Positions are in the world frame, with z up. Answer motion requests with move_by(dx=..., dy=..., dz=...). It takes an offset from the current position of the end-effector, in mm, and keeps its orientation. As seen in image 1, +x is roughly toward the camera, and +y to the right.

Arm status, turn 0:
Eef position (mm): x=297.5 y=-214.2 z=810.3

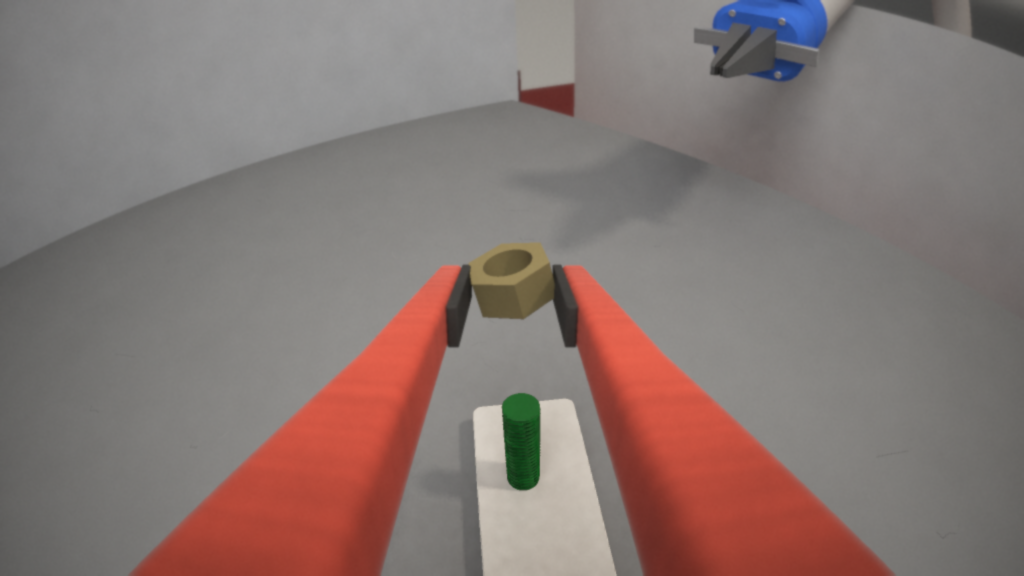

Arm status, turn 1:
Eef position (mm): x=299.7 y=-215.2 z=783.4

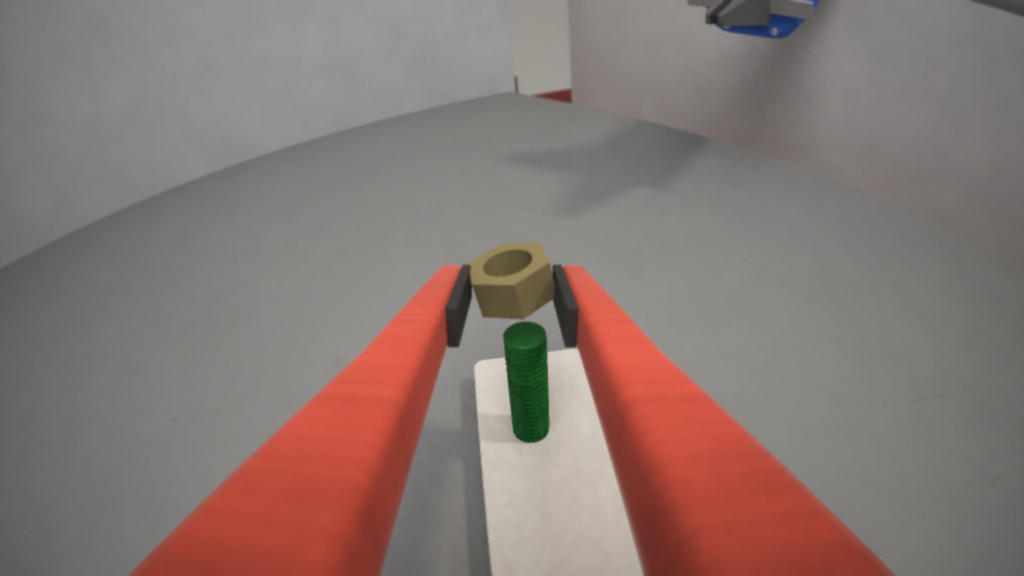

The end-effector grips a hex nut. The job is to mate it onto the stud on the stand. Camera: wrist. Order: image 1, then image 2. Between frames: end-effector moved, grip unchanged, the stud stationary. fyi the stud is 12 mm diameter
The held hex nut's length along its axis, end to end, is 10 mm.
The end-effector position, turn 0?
x=297.5 y=-214.2 z=810.3
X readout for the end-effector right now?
299.7
